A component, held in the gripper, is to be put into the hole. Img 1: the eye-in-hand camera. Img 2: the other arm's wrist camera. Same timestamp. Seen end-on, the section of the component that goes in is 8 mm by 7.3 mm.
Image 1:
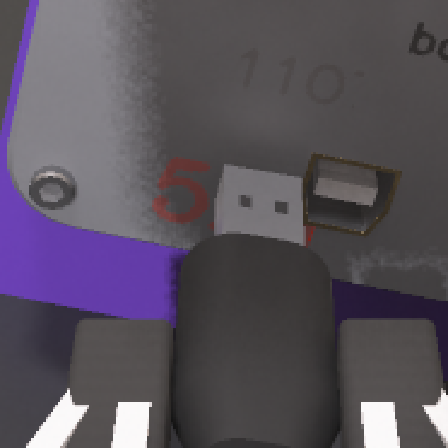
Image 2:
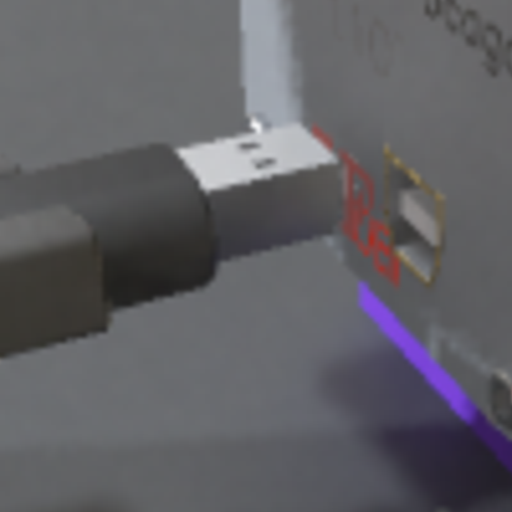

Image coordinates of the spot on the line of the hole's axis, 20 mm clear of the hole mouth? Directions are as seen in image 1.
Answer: (358, 329)
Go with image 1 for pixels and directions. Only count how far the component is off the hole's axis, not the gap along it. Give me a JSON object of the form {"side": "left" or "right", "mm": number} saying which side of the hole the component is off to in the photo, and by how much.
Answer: {"side": "left", "mm": 9}
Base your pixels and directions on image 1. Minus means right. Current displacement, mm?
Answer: 9 mm
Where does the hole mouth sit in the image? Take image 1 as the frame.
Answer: (346, 196)
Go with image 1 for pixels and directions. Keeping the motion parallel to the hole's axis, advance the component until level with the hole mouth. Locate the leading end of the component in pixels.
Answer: (255, 179)
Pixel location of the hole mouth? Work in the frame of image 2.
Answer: (412, 222)
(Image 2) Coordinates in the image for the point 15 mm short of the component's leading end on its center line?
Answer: (152, 220)
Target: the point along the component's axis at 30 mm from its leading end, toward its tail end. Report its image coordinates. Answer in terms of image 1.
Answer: (255, 419)
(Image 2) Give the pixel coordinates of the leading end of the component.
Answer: (322, 180)
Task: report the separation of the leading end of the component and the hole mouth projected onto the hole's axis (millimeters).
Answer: 3 mm
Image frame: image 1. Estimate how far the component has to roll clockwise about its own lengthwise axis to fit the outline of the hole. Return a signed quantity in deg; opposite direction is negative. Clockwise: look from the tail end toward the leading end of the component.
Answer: 2
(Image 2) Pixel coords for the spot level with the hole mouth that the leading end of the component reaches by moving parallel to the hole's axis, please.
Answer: (357, 172)
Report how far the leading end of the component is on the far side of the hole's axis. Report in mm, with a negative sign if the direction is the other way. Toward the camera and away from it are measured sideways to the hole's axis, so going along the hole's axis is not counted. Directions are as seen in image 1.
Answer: -3
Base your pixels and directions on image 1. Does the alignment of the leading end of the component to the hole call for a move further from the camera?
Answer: Yes
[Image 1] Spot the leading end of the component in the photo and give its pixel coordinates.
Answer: (255, 198)
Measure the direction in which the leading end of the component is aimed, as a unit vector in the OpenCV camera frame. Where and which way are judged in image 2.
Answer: [0.92, -0.24, 0.32]
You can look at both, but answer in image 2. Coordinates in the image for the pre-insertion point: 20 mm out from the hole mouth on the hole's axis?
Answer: (174, 281)
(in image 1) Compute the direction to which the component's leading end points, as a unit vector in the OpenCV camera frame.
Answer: [0.00, -0.39, 0.92]
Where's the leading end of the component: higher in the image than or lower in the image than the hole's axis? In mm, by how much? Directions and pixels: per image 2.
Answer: Higher, 5 mm
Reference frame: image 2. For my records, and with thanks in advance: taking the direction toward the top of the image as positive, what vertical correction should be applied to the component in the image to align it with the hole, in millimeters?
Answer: -5 mm
